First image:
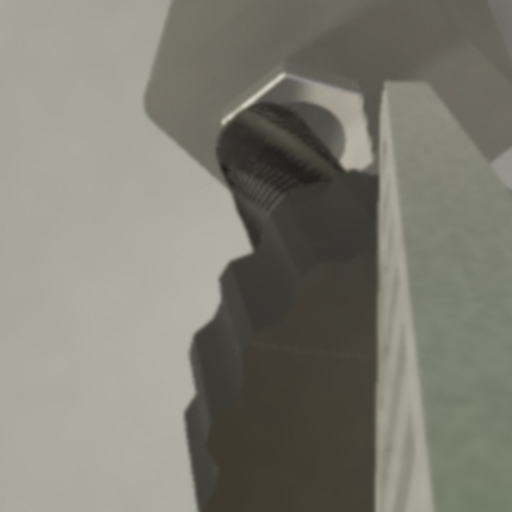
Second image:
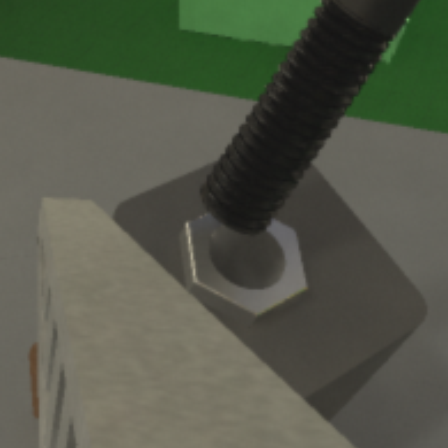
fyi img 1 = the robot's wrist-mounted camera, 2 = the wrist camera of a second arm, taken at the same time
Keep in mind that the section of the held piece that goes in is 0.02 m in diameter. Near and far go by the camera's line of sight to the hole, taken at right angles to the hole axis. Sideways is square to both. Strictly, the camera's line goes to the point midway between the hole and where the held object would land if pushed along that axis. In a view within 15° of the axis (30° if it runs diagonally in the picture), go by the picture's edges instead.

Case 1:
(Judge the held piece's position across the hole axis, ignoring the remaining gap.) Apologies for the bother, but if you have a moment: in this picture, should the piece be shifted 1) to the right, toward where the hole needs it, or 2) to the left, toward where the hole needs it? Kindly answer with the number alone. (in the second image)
1
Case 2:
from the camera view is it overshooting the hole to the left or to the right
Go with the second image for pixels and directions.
to the left
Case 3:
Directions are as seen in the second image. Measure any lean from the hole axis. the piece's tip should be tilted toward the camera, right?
no
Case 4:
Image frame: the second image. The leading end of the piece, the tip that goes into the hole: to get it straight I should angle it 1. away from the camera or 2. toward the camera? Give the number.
1
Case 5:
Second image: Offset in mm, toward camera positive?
-2 mm
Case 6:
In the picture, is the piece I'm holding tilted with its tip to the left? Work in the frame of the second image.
Yes
